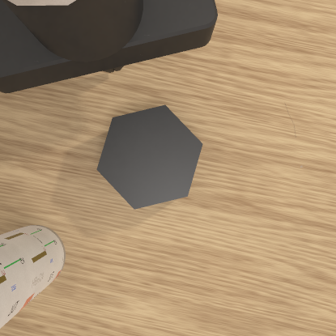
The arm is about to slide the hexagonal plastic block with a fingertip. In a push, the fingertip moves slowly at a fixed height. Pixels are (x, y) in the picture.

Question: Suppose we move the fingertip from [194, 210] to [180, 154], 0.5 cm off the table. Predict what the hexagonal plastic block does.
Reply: It slides, and turns counterclockwise by about 20° (seen from above).
